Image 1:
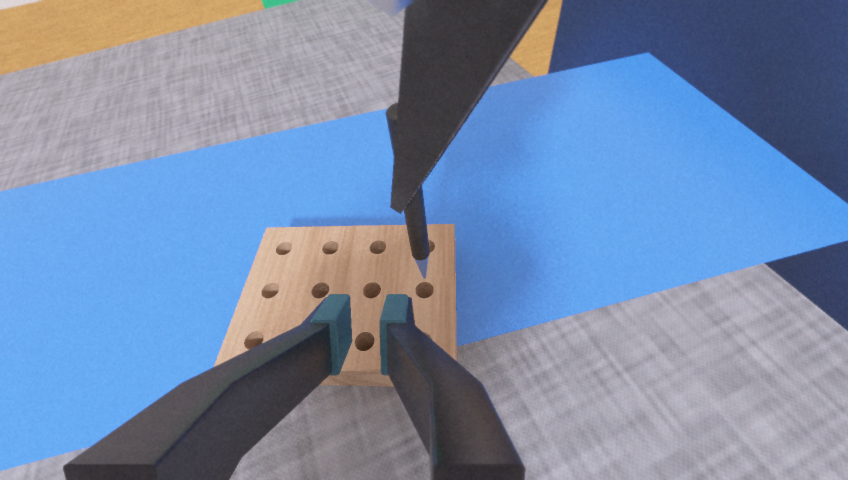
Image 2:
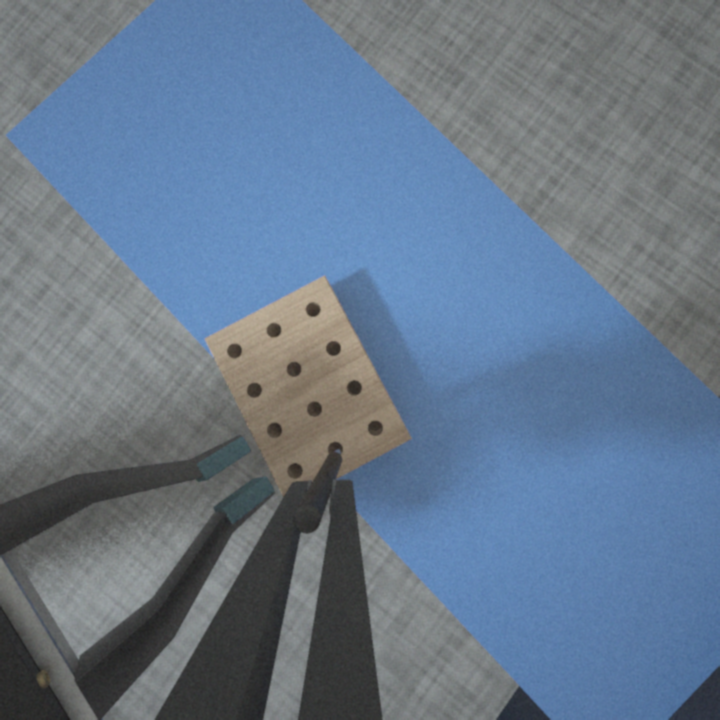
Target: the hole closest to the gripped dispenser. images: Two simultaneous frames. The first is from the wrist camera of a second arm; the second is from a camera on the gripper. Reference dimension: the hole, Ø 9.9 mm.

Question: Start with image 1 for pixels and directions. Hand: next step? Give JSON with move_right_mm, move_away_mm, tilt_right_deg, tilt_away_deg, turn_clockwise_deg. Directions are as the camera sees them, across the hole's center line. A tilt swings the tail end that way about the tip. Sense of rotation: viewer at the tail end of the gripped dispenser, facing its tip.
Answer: {"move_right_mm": -1.0, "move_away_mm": -2.9, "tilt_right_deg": 0, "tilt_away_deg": 0, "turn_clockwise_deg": 0}
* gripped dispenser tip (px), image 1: [424, 277]
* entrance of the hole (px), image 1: [424, 290]
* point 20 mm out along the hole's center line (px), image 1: [421, 270]
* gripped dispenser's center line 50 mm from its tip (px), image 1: [415, 215]
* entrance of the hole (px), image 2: [335, 449]
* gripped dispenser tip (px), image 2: [338, 450]
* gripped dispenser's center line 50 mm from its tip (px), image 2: [327, 474]
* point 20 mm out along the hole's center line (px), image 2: [331, 456]
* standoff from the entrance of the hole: 8.0 mm
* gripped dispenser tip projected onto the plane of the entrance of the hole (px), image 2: [339, 447]
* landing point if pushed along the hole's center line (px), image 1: [425, 285]
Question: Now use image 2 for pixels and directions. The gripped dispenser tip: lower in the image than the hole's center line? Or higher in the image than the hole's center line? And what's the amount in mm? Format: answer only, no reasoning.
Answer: higher, 1.0 mm
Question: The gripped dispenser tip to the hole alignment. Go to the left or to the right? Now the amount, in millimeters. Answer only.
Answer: left, 2.9 mm
